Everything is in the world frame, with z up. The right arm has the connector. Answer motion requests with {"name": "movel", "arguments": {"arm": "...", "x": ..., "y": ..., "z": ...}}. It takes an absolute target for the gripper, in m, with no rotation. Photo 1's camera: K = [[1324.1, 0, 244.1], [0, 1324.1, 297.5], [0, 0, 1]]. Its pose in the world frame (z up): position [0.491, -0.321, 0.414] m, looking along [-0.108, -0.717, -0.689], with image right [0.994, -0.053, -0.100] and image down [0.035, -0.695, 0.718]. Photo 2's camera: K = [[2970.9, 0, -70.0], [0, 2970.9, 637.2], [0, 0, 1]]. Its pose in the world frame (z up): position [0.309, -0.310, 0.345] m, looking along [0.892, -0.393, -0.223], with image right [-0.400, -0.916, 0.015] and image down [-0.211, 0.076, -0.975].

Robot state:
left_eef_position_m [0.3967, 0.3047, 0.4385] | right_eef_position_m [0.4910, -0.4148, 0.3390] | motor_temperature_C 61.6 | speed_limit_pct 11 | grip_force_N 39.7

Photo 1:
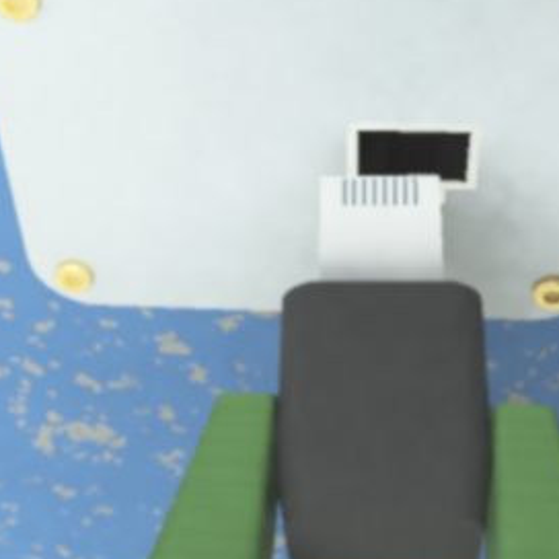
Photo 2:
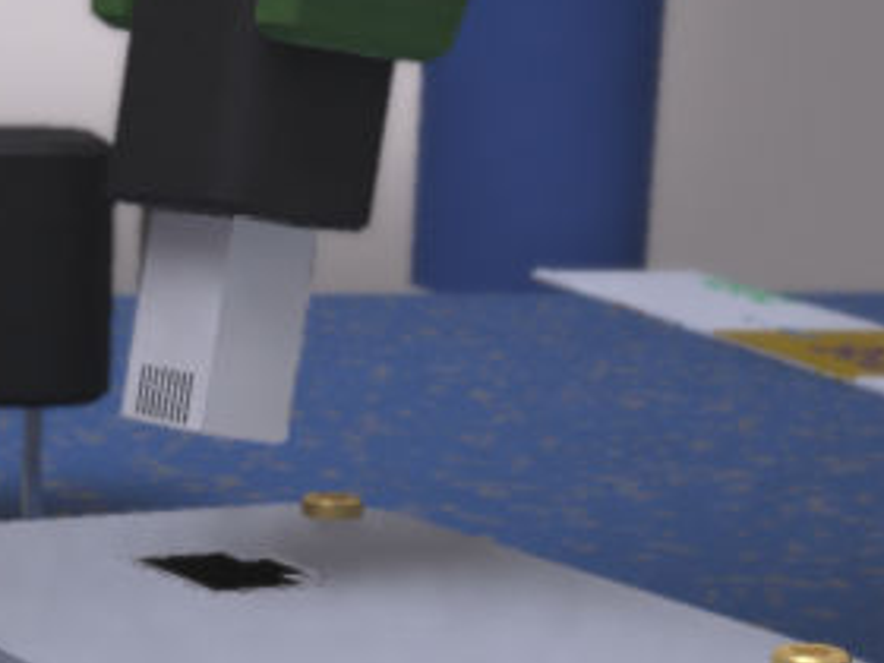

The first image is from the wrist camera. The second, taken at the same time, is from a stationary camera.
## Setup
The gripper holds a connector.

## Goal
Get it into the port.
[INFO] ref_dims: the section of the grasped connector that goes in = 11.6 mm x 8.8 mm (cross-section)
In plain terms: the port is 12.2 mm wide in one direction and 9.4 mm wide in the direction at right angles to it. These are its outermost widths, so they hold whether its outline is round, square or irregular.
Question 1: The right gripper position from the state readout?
[0.4910, -0.4148, 0.3390]
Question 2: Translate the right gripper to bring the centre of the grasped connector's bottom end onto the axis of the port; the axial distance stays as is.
{"name": "movel", "arguments": {"arm": "right", "x": 0.4944, "y": -0.4186, "z": 0.3390}}
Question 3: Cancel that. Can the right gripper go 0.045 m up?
{"name": "movel", "arguments": {"arm": "right", "x": 0.4910, "y": -0.4148, "z": 0.3840}}
